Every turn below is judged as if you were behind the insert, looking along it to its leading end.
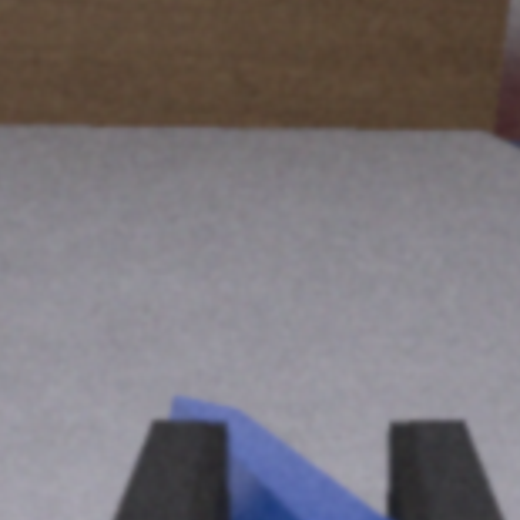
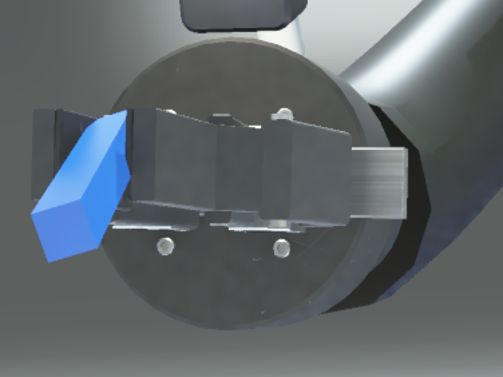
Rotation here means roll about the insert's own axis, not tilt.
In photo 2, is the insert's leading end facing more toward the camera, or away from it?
toward
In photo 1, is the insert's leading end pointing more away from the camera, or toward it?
away
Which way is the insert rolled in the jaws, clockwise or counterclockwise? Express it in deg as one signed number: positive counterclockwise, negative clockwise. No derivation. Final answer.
-14
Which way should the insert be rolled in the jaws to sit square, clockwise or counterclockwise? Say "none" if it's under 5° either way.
counterclockwise
